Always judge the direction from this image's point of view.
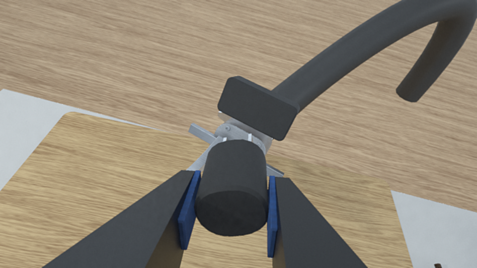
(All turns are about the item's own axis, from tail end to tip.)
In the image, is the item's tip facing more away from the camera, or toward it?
Away

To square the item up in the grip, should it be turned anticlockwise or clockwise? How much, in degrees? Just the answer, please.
13 degrees clockwise
